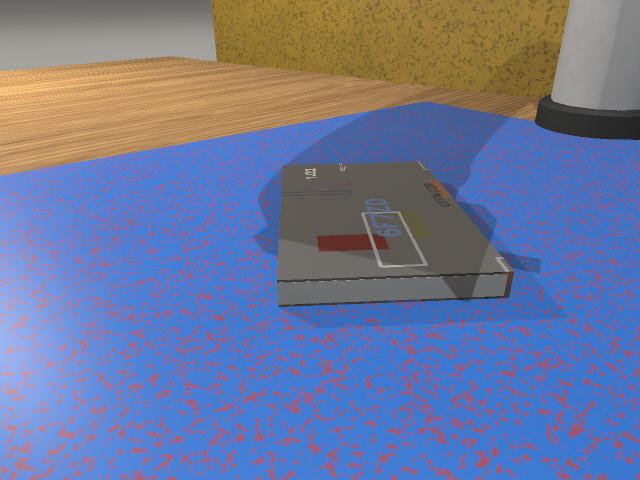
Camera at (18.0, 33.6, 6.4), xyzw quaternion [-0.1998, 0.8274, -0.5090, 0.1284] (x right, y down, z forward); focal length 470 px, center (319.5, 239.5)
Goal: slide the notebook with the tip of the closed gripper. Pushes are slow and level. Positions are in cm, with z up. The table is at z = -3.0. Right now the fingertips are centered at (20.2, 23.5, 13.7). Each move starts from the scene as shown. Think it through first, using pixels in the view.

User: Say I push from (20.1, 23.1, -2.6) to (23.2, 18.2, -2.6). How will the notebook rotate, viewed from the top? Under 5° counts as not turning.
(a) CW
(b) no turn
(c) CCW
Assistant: Center of mass: (368, 215)
Path: (430, 359) to (385, 260)
Looking along the push, its line passes 0.1 cm left of the center of mass.
That leaves almost no lever to turn it.
Answer: b

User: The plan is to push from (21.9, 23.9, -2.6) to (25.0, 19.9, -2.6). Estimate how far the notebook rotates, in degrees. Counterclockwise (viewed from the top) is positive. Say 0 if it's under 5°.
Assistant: Center of mass: (368, 215)
Path: (360, 357) to (324, 268)
Looking along the push, its line passes 2.9 cm left of the center of mass.
Pushing on the left turns it clockwise.
Answer: -9
